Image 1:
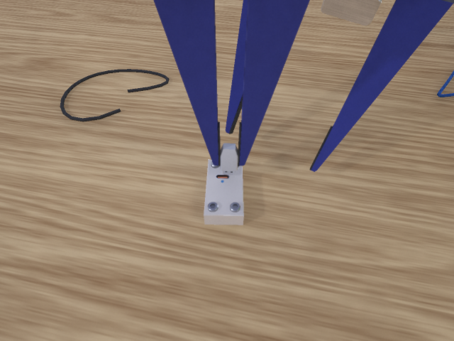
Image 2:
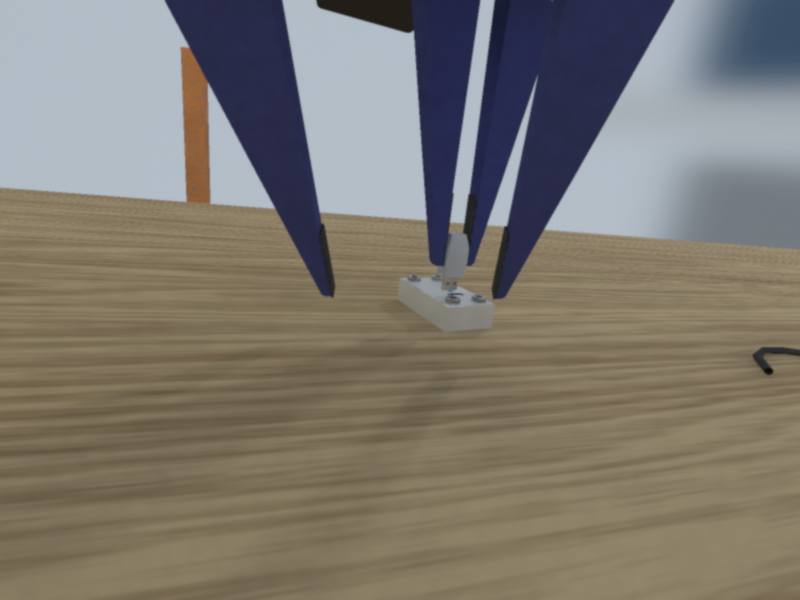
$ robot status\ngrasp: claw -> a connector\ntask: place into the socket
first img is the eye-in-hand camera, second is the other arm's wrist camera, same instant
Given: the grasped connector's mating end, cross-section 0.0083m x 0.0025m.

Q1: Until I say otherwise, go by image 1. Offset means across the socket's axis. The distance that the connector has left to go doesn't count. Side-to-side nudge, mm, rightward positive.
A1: -4.4 mm

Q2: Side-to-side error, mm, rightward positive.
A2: 4.4 mm
